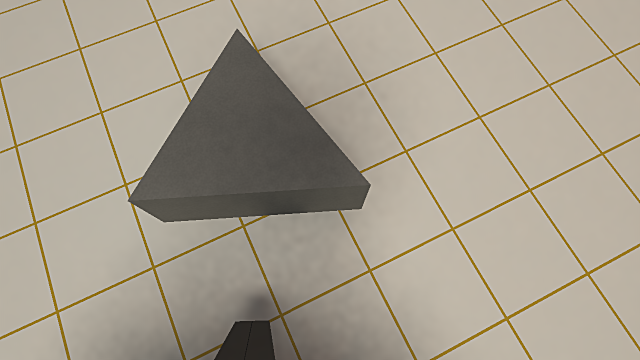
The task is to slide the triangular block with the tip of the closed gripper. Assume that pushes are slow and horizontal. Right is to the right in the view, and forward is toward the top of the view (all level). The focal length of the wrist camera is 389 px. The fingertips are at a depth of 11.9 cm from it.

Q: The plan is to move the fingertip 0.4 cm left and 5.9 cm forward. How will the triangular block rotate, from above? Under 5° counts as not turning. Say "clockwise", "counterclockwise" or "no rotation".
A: no rotation
